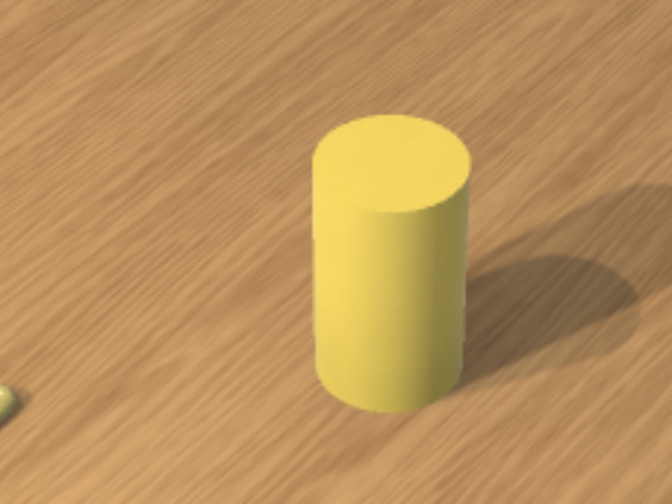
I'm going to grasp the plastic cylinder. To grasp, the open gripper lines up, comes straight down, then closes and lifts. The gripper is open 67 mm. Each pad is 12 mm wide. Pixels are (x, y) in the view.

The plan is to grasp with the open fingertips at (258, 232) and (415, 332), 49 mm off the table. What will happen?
It slips out as the fingers close.
